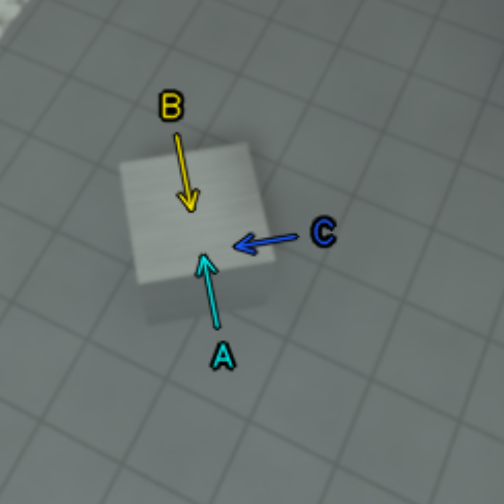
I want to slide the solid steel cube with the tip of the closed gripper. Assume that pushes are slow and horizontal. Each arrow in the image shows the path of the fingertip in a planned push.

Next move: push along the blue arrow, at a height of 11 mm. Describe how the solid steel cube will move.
It slides along with almost no turn.
